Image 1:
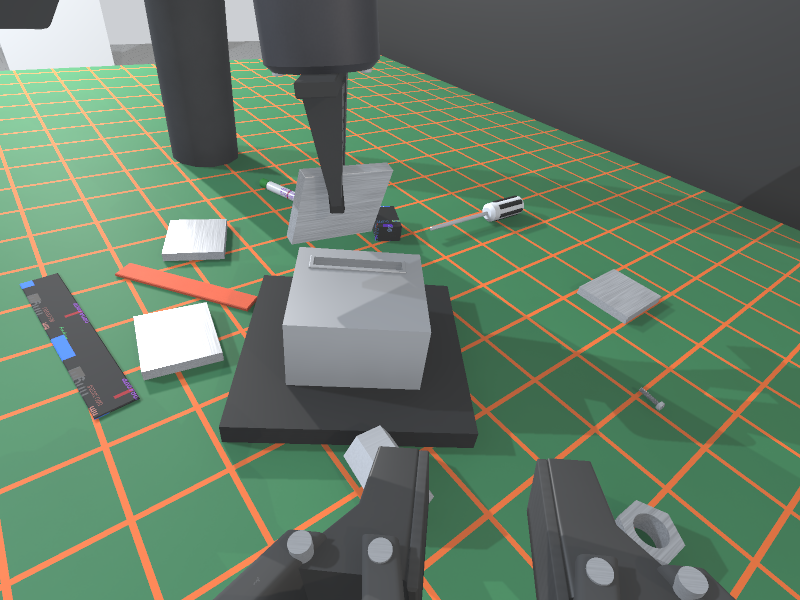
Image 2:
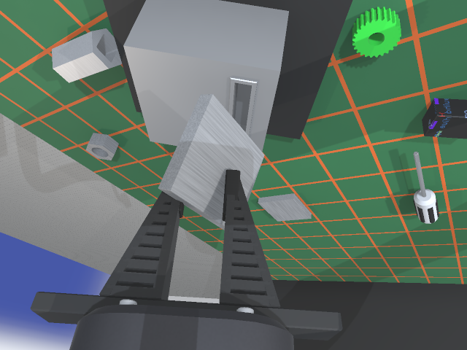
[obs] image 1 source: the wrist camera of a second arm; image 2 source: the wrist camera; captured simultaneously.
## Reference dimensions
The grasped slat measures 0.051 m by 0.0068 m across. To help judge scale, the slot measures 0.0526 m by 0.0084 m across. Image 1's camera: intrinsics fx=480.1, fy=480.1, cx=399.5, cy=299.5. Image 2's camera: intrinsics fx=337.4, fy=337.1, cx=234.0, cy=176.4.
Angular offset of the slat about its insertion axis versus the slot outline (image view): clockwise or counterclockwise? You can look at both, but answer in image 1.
counterclockwise
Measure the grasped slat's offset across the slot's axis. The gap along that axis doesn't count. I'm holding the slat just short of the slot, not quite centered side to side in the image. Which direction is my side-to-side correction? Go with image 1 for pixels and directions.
Rightward.
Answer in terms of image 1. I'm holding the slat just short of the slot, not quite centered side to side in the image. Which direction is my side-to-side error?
Leftward.
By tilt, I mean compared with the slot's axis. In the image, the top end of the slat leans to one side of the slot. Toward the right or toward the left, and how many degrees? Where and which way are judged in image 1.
Toward the right, 11°
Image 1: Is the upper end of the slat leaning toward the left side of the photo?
No
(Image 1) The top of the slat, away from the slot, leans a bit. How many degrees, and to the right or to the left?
11° to the right
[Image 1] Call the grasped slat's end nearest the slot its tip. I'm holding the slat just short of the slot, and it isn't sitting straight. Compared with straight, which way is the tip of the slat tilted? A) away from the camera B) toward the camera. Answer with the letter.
A
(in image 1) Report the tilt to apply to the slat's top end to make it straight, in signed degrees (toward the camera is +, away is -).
-10°
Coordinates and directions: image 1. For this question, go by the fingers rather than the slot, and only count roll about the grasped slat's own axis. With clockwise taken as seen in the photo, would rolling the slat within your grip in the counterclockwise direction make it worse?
Yes
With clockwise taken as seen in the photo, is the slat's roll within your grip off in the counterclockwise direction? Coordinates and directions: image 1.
Yes
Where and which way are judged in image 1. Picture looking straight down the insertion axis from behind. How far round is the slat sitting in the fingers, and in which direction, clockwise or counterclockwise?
34° counterclockwise
